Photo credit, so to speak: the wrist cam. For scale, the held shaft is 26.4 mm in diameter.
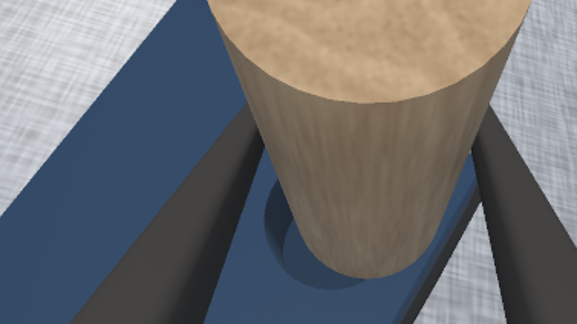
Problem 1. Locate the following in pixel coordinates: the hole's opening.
(333, 216)

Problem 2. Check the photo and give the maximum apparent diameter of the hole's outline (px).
142

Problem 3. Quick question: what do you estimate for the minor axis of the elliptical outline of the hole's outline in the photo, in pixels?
136

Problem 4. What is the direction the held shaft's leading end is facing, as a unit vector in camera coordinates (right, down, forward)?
[-0.03, 0.45, 0.89]

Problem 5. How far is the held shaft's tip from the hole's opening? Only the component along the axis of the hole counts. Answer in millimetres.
Can't tell exactly when looking along the axis: probably 10 to 29 mm. A look from the side would help.

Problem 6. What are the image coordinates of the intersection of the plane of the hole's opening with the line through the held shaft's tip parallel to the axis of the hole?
(369, 217)

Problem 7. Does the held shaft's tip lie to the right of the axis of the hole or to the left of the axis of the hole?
right

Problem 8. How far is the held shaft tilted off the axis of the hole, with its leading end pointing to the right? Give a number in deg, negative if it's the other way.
-1

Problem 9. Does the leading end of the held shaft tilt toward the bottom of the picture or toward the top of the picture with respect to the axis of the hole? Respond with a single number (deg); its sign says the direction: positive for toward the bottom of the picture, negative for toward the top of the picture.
-1
